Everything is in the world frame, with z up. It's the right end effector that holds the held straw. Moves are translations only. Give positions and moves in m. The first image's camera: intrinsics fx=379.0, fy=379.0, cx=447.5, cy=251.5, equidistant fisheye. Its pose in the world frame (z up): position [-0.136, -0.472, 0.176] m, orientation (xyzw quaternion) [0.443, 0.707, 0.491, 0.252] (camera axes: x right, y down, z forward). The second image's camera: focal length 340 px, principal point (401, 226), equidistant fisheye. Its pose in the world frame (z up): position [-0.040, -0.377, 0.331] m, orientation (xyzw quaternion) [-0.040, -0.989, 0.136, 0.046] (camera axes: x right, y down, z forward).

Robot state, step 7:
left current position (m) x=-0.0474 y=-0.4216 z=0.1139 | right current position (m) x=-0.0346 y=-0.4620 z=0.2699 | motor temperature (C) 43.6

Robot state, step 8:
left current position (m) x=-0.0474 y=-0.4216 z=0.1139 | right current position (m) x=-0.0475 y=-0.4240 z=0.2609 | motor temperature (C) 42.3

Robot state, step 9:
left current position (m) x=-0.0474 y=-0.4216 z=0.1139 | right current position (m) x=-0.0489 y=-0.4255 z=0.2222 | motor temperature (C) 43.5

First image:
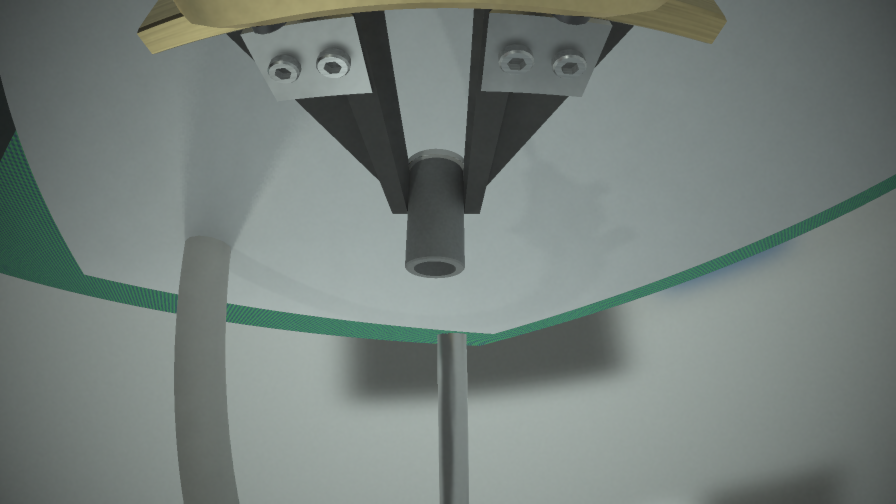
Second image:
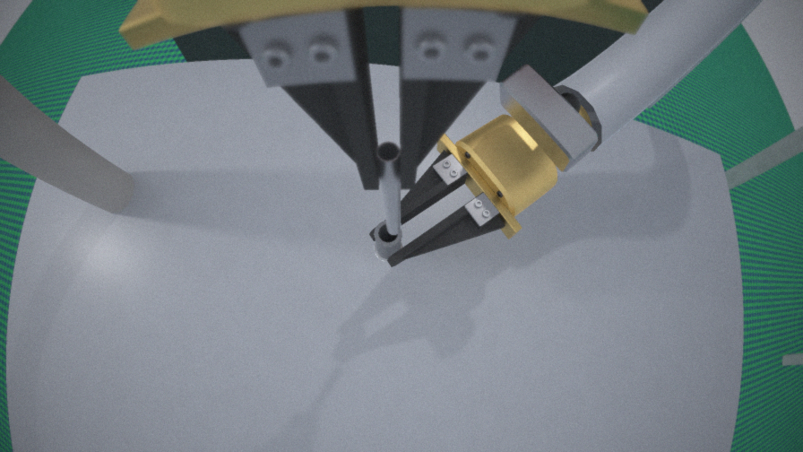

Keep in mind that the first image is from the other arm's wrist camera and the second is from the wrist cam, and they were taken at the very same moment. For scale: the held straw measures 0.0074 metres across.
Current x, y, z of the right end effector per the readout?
x=-0.0489 y=-0.4255 z=0.2222
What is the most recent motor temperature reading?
43.5 C
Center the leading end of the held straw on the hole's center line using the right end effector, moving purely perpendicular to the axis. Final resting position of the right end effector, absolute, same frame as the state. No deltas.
x=-0.0460 y=-0.4291 z=0.2218
